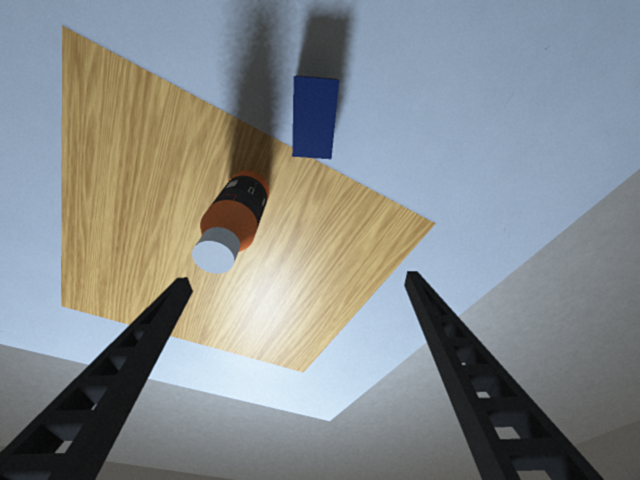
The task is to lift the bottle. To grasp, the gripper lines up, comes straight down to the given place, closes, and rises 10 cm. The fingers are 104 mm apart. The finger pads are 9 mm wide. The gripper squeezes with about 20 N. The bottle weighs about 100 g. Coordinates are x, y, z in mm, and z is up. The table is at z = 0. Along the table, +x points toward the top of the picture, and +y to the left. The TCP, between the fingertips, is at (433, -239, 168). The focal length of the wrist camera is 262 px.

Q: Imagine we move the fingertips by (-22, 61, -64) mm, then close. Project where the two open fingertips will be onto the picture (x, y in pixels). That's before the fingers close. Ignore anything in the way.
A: (148, 247) and (291, 243)

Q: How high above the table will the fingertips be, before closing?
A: 105 mm

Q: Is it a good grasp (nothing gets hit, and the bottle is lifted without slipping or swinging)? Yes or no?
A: Yes

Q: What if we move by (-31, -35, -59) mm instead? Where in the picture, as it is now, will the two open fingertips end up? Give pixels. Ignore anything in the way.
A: (281, 259) and (422, 255)

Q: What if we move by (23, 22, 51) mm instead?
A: (10, 353) and (396, 342)

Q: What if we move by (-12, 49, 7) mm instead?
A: (89, 314) and (305, 308)

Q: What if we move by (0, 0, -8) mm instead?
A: (196, 273) and (400, 267)
